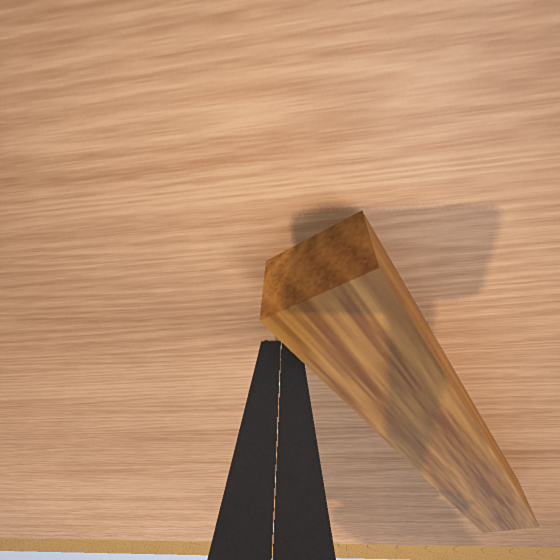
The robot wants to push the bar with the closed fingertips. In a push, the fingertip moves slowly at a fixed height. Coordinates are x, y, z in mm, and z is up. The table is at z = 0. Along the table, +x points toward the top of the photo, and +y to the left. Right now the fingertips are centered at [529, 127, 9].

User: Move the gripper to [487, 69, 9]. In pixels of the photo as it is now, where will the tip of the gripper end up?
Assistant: [431, 422]

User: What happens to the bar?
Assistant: It slides, and turns clockwise by about 15° (seen from above).
